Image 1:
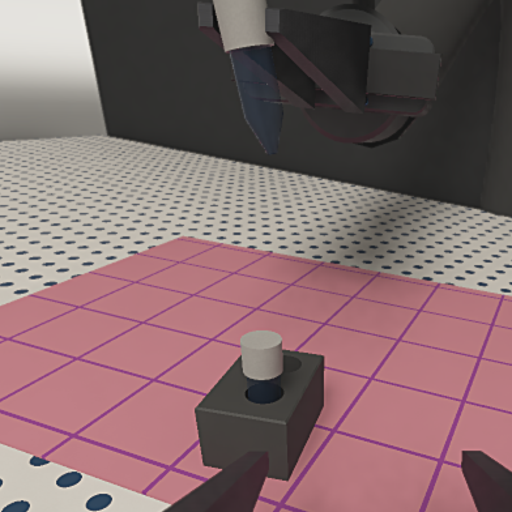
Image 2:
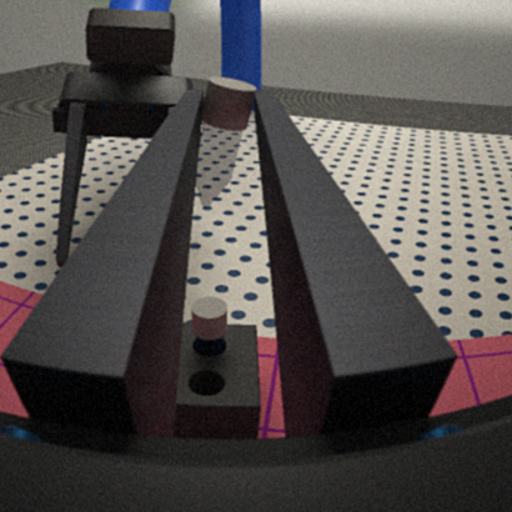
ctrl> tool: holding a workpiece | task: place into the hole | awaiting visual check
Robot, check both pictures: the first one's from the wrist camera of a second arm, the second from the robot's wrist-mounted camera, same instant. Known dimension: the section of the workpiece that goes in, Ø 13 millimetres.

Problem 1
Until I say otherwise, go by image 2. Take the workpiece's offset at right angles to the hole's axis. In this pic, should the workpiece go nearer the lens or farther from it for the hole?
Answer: Nearer
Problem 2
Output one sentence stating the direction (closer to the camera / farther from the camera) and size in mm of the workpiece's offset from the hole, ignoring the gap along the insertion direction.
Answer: The workpiece is 5.1 mm farther from the camera.
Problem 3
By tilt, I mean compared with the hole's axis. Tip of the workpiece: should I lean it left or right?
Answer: Right.
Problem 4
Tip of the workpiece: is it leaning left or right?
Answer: Left.
